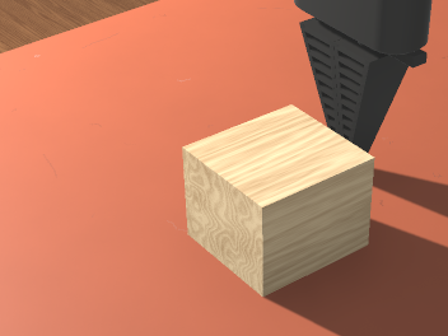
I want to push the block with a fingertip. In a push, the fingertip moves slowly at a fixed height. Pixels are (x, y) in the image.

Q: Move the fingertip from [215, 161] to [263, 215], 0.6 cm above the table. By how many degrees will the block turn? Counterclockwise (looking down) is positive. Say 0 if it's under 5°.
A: 0
